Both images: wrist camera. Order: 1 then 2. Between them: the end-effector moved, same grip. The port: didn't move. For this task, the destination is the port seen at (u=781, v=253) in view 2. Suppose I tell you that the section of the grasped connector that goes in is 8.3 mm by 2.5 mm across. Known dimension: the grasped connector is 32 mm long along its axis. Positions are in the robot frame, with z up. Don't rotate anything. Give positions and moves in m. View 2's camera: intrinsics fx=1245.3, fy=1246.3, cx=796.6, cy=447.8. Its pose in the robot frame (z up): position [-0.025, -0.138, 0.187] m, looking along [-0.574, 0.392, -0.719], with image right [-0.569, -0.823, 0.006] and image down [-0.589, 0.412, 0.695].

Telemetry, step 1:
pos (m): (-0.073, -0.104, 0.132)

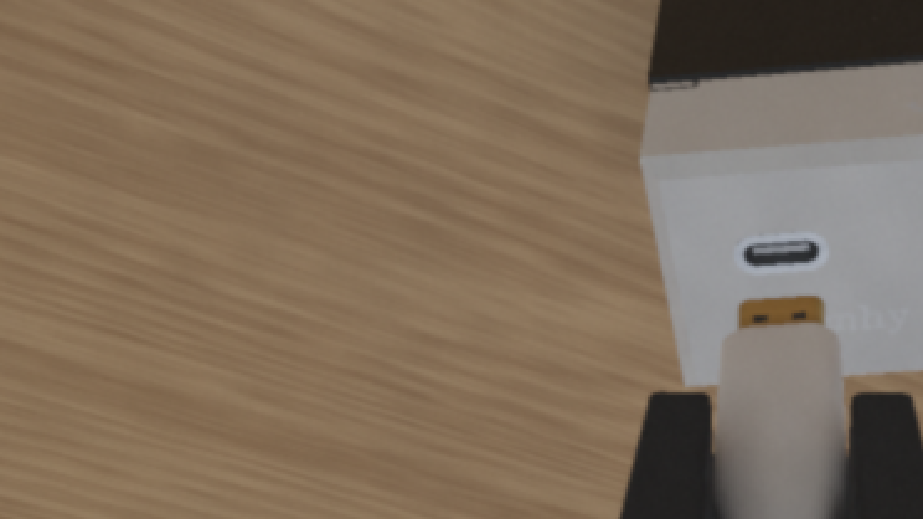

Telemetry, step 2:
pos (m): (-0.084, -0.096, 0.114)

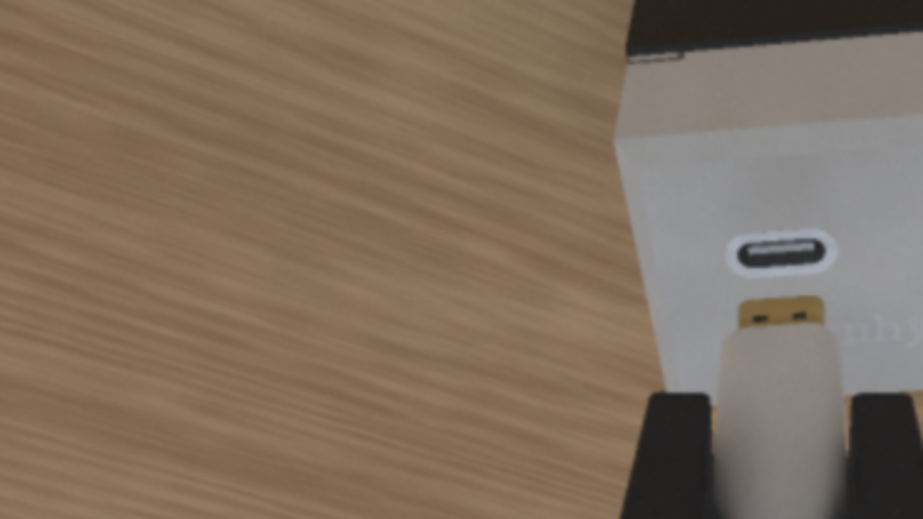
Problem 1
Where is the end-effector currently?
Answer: (-0.084, -0.096, 0.114)
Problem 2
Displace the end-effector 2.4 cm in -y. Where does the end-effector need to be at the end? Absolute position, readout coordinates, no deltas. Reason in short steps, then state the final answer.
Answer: Now at (-0.084, -0.096, 0.114)
Move by (0.000, -0.024, 0.000)
x: -0.084 + 0.000 = -0.084
y: -0.096 - 0.024 = -0.120
z: 0.114 + 0.000 = 0.114
Answer: (-0.084, -0.120, 0.114)
